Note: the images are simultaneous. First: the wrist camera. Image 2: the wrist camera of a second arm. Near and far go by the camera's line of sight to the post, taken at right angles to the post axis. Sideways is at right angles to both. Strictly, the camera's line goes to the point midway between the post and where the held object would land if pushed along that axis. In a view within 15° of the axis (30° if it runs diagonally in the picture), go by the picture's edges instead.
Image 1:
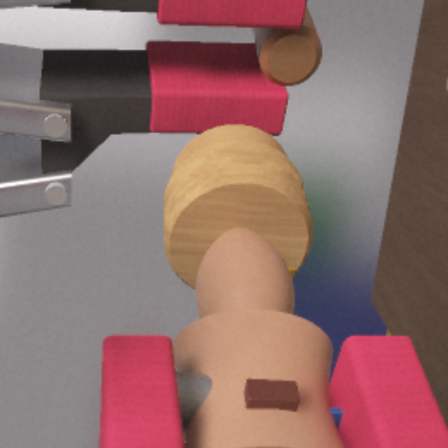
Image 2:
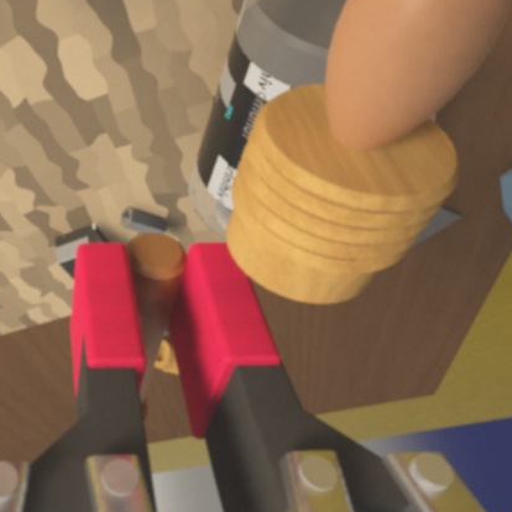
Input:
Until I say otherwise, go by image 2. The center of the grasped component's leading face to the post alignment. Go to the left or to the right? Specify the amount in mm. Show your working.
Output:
Leading end at [298, 246], post at [157, 250]
Gap along the axis ≈ 11.4 mm
Pushed straight on, it lands at [275, 290]
Its miss has a component of 124.5 px to the right
Scale that way ≈ 5.78 px/mm
Offset = 124.5 / 5.78 = 21.5 mm
Final answer: left, 21.5 mm
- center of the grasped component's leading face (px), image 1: [230, 179]
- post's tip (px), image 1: [291, 59]
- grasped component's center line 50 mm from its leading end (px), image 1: [251, 352]
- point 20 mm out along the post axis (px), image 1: [305, 106]
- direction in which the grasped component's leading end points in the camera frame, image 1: [0.04, -0.69, 0.72]
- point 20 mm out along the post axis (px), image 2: [178, 165]
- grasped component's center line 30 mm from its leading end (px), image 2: [386, 79]
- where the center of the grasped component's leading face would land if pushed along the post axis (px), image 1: [226, 151]
